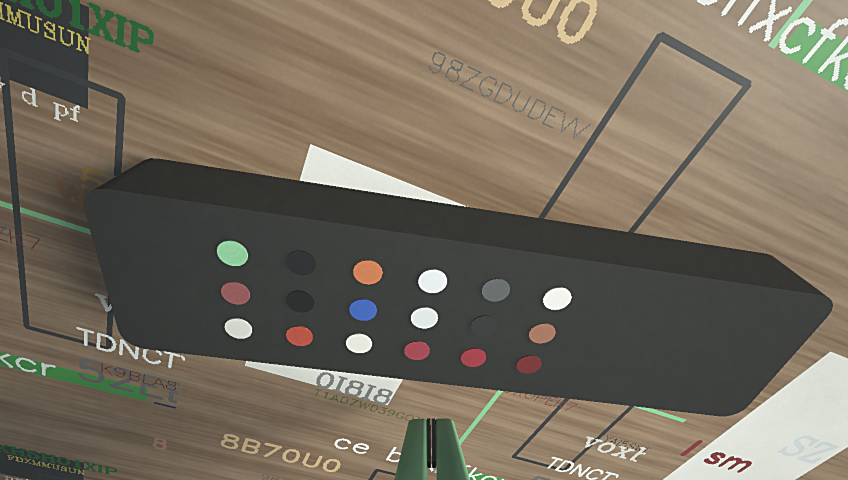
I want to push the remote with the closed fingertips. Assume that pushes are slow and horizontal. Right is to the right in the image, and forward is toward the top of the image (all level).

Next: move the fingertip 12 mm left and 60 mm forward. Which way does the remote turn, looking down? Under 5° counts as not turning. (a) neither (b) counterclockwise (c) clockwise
c
